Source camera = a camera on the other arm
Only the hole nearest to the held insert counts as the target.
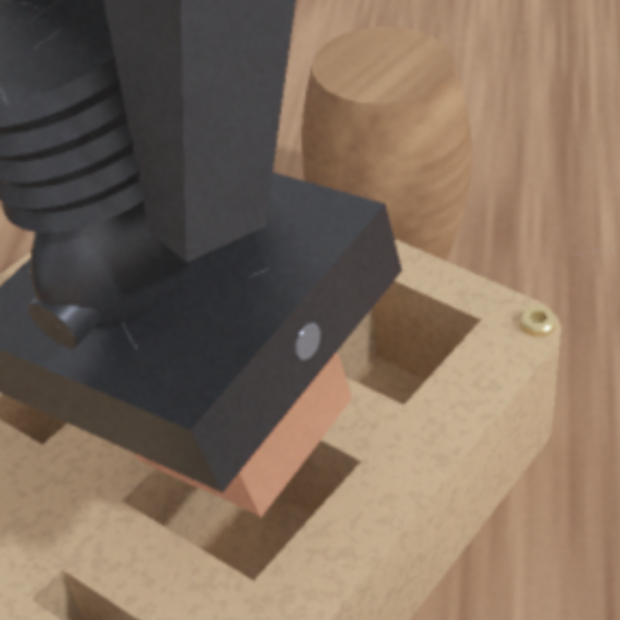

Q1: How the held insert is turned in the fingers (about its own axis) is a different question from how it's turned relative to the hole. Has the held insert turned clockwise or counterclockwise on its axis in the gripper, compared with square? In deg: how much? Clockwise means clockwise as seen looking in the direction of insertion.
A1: counterclockwise, 17 degrees

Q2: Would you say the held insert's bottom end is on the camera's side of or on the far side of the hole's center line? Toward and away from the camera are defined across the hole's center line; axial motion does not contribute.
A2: far side

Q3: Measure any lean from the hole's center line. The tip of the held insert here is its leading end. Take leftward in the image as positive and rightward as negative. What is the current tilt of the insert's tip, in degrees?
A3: -9°

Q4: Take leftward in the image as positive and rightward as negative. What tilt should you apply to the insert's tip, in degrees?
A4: 9°

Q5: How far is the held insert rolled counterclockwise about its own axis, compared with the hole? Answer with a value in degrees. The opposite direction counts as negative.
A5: 2

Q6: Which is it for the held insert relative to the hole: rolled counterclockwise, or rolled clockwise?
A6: counterclockwise

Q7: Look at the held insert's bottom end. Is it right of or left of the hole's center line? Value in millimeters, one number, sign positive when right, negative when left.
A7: 2.2

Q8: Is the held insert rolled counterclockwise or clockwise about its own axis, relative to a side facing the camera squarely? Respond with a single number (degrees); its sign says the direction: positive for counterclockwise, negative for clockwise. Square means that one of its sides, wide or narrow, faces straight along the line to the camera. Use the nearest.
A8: 34

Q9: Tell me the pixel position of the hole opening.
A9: (243, 480)

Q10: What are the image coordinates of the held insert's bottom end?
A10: (248, 433)

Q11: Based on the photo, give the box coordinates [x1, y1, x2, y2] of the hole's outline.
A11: [121, 393, 361, 581]

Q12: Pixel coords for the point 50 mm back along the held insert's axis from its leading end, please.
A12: (138, 192)

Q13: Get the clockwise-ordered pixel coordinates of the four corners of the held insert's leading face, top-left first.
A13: (235, 360), (348, 403), (261, 515), (146, 463)

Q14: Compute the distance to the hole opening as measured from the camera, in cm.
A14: 19.4 cm

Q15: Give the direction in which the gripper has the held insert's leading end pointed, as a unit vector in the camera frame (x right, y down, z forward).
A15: [0.16, 0.67, 0.72]

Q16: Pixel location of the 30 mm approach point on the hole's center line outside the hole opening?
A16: (216, 352)

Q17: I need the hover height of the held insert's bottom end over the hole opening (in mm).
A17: 9.0 mm

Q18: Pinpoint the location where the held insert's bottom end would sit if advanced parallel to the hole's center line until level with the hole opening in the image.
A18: (254, 468)
